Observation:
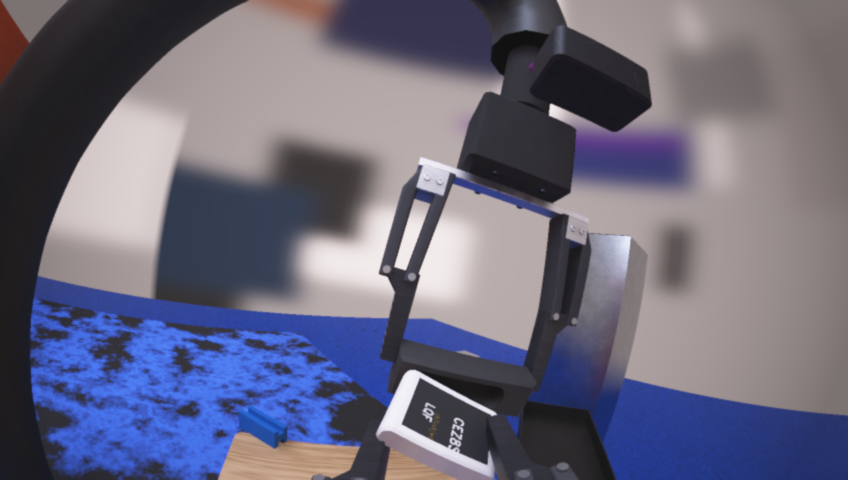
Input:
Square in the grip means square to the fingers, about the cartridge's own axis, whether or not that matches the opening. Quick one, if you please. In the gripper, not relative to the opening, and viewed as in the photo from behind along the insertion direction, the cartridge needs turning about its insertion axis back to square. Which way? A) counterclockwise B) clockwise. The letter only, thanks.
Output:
A
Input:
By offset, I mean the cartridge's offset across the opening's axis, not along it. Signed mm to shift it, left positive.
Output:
-3 mm
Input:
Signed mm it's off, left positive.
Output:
3 mm
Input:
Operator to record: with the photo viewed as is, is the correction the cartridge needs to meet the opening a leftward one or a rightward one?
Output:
Rightward
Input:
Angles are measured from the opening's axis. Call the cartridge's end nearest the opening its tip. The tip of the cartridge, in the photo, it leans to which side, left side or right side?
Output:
right
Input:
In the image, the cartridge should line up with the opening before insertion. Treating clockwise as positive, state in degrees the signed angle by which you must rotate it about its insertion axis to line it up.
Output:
-12°
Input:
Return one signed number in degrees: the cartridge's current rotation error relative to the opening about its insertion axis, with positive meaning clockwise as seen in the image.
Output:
12
